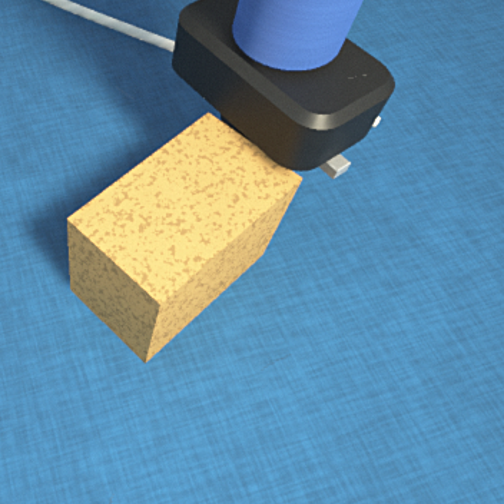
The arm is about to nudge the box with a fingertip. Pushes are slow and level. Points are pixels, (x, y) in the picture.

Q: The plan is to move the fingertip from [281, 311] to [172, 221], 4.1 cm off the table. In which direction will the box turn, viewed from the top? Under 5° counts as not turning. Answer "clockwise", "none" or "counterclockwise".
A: none
